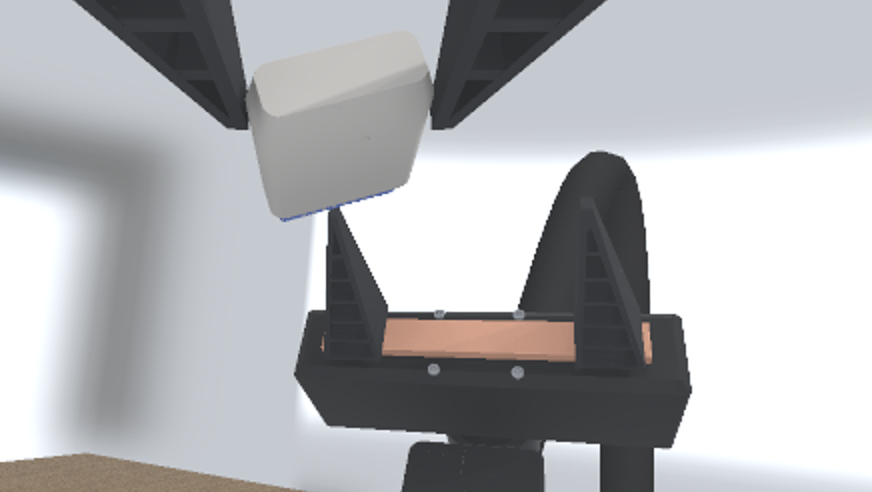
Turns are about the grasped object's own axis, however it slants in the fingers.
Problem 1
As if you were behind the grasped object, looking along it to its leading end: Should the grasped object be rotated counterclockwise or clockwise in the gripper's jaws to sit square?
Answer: Clockwise

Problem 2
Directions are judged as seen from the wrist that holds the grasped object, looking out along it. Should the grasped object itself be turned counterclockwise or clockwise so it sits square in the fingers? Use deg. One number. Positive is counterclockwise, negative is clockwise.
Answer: -17
